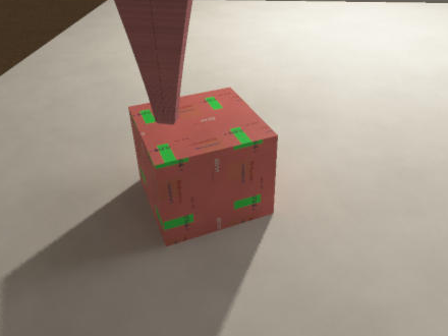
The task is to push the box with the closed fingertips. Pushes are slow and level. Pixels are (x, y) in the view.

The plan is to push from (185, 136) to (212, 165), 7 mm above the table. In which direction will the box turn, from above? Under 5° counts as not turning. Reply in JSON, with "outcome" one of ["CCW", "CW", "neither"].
{"outcome": "CW"}
